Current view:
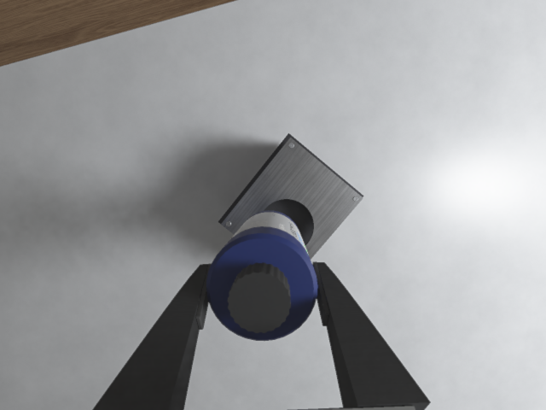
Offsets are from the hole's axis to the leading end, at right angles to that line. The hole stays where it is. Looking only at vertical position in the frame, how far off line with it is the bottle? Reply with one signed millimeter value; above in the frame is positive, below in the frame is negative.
-3.8 mm
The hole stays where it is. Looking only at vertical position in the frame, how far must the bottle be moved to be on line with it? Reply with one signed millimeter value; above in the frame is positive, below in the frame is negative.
+3.8 mm
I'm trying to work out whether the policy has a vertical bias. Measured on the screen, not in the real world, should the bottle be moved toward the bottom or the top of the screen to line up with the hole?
Top
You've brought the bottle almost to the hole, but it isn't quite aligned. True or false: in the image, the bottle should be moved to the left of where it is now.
False
